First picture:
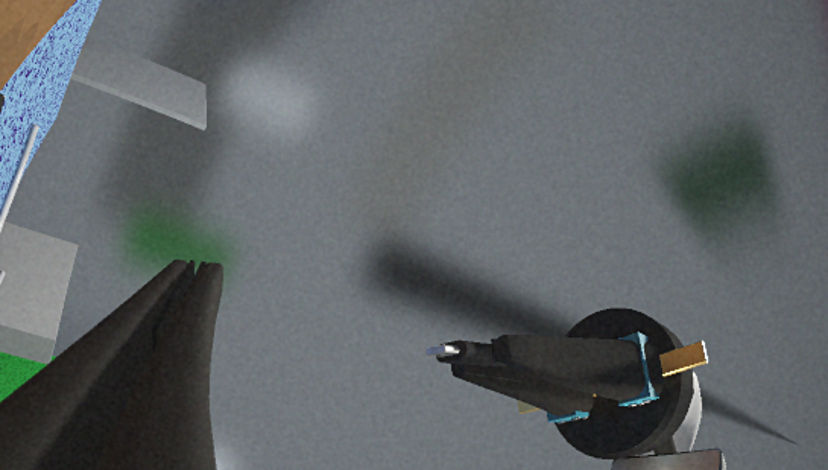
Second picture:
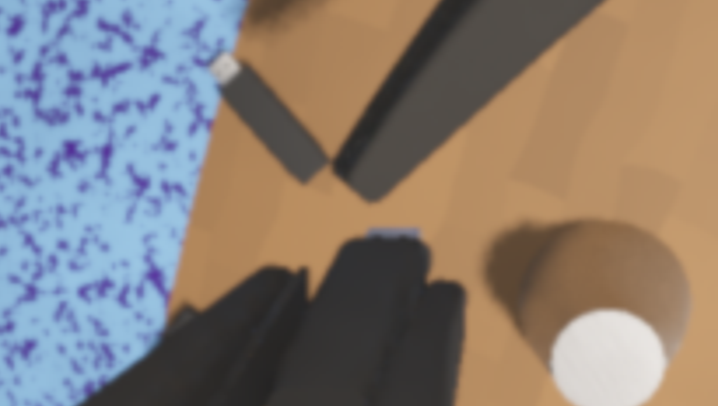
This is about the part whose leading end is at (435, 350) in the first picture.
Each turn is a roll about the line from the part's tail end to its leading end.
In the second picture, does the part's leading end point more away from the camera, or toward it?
away
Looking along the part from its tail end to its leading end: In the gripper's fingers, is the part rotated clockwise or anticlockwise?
anticlockwise
